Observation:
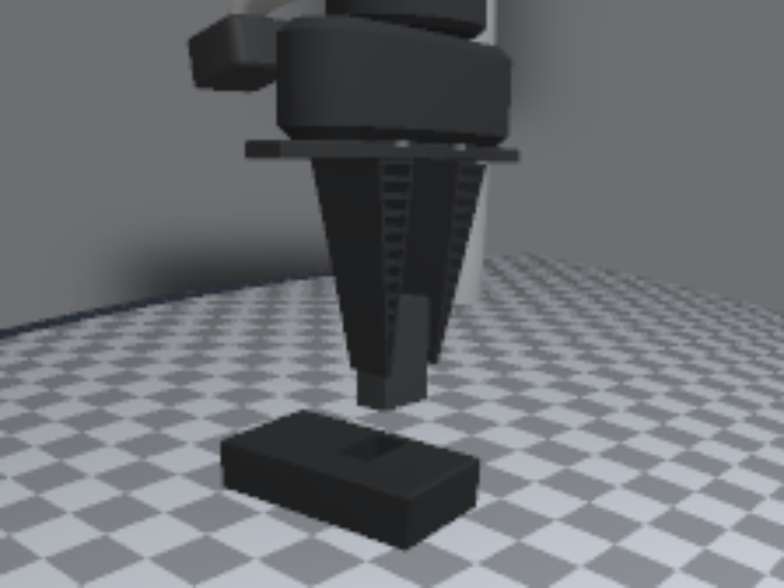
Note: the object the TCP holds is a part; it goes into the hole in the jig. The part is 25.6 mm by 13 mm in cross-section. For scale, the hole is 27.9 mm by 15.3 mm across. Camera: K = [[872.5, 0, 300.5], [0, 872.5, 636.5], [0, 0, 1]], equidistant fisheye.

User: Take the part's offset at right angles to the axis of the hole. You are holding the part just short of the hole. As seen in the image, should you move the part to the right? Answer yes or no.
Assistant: No
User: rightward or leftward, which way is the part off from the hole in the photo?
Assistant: rightward
